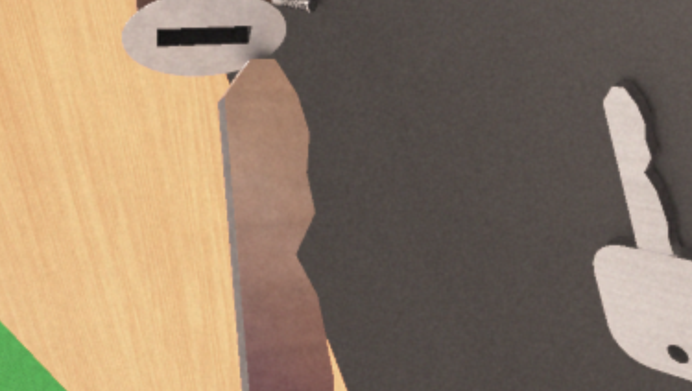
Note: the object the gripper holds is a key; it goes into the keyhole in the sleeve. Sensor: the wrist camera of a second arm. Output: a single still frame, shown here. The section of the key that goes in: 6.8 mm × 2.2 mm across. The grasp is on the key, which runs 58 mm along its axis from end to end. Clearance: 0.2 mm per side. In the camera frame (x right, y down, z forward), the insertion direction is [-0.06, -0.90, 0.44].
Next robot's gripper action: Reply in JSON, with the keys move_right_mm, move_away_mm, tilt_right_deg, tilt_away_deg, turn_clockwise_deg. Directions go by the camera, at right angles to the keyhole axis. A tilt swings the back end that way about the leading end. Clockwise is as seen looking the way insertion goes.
{"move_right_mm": -4.1, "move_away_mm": -4.2, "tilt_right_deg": 0, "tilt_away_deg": -15, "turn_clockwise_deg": -9}
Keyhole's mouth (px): (203, 35)
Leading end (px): (258, 62)
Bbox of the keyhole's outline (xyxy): [156, 25, 252, 46]
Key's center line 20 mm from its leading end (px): (281, 312)
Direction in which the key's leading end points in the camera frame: [-0.07, -0.98, 0.20]
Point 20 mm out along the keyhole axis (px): (223, 284)
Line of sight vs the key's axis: 75.3°

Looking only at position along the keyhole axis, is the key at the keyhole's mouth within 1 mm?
Yes
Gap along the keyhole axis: 0 mm
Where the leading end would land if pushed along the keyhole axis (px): (258, 57)
